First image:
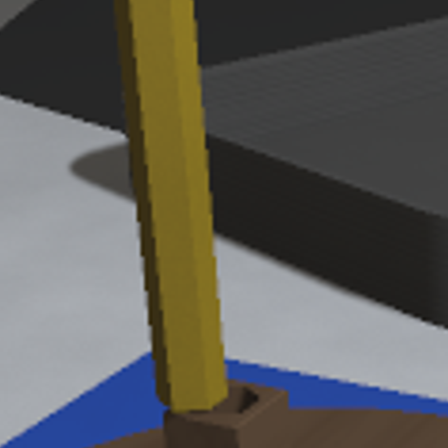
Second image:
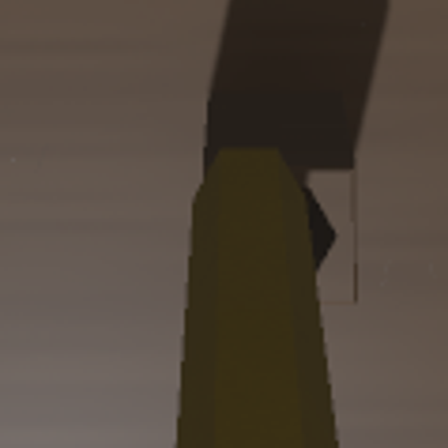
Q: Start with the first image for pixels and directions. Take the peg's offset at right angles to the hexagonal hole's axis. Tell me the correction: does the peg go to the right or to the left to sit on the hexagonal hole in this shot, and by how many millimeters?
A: To the right, 5.5 millimeters
